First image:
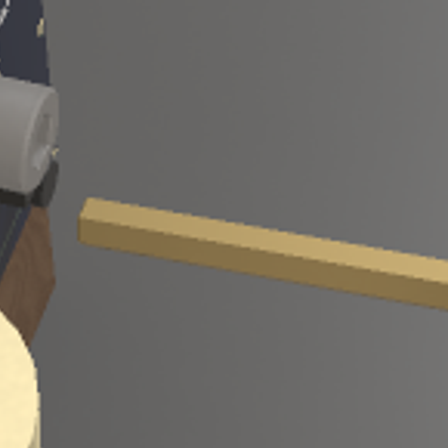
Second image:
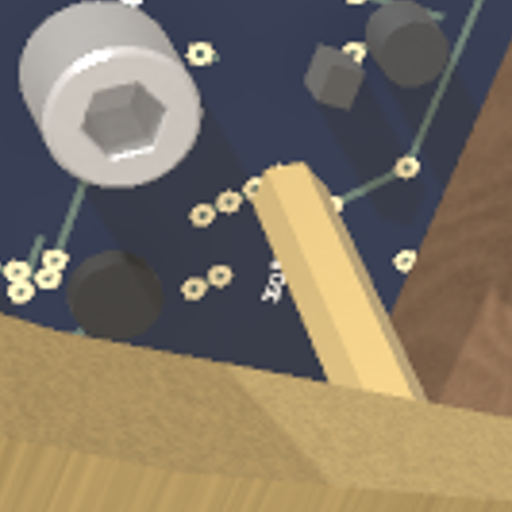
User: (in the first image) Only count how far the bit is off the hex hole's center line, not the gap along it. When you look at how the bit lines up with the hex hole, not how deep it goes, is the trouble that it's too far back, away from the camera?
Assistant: Yes
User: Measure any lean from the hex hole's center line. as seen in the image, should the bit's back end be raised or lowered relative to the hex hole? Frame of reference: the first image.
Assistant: it should be lowered.
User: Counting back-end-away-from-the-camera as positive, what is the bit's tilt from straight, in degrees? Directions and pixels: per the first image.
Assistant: -4 degrees
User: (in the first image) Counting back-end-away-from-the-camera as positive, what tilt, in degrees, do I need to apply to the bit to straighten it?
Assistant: 4 degrees
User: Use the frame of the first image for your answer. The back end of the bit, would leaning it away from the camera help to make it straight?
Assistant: Yes
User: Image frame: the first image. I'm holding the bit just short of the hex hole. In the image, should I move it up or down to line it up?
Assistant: up
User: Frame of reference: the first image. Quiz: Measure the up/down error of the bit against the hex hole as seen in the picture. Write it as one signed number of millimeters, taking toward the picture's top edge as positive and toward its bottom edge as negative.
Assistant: -6.5 mm
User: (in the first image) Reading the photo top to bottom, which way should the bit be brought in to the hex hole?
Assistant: Toward the top
